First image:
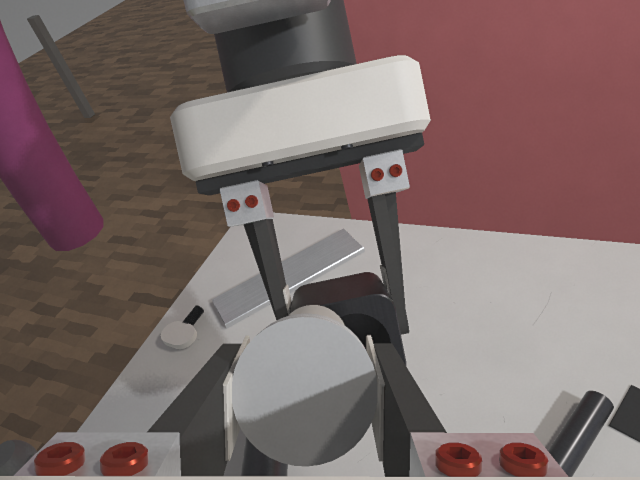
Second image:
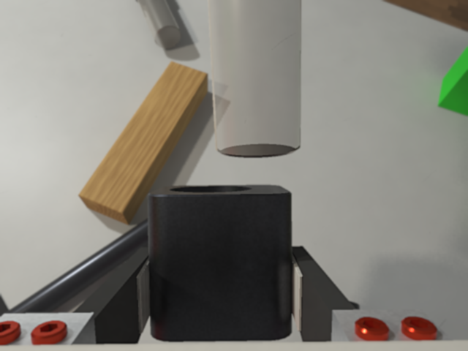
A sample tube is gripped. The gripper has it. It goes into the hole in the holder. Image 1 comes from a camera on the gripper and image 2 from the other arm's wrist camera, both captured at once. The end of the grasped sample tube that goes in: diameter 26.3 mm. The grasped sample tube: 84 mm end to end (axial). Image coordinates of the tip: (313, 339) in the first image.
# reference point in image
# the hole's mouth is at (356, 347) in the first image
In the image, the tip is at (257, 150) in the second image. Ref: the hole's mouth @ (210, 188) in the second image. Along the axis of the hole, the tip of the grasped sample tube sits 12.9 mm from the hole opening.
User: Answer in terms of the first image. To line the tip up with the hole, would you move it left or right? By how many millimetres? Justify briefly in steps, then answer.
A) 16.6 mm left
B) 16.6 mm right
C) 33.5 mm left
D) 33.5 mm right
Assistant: Tip at (313, 339), hole at (356, 347)
Gap along the axis ≈ 12.9 mm
Pushed straight in, it lands at (313, 328)
Its miss has a component of 40.8 px left
Scale that way ≈ 2.46 px/mm
Offset = 40.8 / 2.46 = 16.6 mm
Answer: B

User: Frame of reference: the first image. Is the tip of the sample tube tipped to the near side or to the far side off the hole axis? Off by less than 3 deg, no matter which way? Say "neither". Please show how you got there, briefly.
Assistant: Tip at (313, 339)
50 mm back along its center line: (309, 362)
If it were straight, that would be at (311, 398)
The difference has a component of 34.5 px to the near side
At about 3.37 px/mm, that's 34.5 / 3.37 = 10.2 mm
Its back end leans asin(10.2 / 50) = 12° that way, so its tip points to the far side
Answer: Far side

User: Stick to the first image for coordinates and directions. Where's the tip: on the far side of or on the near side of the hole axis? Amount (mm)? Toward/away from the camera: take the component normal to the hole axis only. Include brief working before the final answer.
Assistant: The first image: tip at (313, 339), hole at (356, 347)
The second image: tip at (257, 150), hole at (210, 188)
Let g be the gap along the axis, d the offset away from the first image's camera, and s the offset to the right in the first image
s ≈ -16.6 mm
In the first image it looks -5.9 mm out along the axis: 0.35 g + 0.93 d + 0.1 s = -5.9
In the second image it looks 11.8 mm out along the axis: 1.0 g + 0.08 d + 0.01 s = 11.8
Solving: g = 12.7 mm, d = -9.3 mm
Answer: Near side, 9.3 mm
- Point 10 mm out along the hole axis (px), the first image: (358, 356)
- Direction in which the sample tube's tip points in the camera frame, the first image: [0.01, 0.06, 1.00]
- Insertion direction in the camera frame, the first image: [0.00, -0.14, 0.99]
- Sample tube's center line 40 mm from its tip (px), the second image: (254, 12)
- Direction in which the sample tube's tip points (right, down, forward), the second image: [0.04, 0.97, 0.25]
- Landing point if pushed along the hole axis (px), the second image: (258, 191)

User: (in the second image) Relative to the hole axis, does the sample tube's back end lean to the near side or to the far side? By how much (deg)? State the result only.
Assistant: Near side, 12 deg
